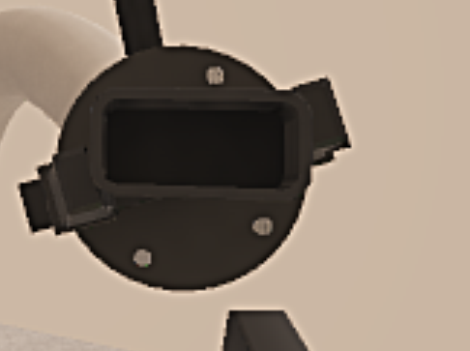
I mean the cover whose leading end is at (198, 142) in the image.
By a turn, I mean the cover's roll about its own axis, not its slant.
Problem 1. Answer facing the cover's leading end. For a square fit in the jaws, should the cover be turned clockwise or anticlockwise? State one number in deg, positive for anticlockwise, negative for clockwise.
17.6
